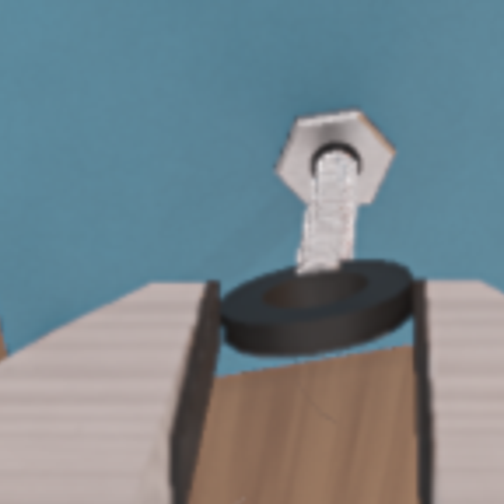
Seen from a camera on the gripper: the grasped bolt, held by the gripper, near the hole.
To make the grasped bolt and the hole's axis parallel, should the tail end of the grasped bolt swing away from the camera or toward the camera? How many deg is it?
Away, 18°
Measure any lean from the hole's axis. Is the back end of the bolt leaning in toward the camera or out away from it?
toward
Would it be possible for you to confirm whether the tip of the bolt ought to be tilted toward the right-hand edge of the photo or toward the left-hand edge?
It ought to be tilted toward the left-hand edge.
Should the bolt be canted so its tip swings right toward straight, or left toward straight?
Left
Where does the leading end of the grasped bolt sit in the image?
(337, 172)
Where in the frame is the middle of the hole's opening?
(335, 165)
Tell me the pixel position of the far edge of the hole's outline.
(338, 187)
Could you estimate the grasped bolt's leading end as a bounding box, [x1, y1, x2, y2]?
[316, 151, 357, 192]
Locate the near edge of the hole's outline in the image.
(333, 141)
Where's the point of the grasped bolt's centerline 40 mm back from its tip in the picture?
(317, 310)
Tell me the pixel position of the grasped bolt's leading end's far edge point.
(339, 192)
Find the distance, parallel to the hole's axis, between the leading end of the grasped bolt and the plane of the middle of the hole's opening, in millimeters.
0.7 mm
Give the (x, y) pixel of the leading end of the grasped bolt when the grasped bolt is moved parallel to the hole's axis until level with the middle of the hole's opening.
(336, 168)
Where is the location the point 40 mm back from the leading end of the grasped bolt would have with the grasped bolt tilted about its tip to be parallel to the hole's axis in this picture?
(371, 473)
